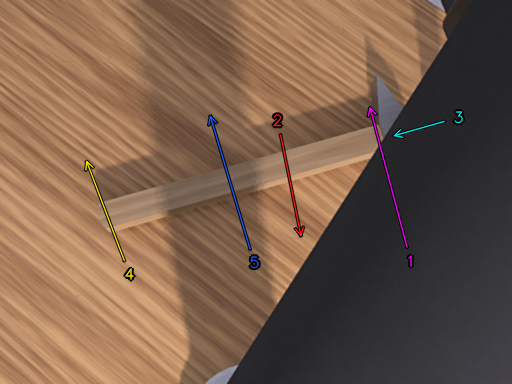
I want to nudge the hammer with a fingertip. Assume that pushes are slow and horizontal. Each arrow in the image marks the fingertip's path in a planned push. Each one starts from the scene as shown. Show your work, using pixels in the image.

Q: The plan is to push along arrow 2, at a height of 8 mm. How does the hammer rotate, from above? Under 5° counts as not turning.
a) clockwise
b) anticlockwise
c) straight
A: Center of mass: (374, 144)
Path: (280, 134) to (300, 235)
Looking along the push, its line passes 70 mm right of the center of mass.
Pushing on the right turns it counterclockwise.
Answer: b

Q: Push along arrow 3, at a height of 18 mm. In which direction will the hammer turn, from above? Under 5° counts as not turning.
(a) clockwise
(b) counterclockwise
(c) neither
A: Center of mass: (374, 144)
Path: (444, 121) to (394, 135)
The line of the push goes through the center of mass.
That leaves almost no lever to turn it.
Answer: c
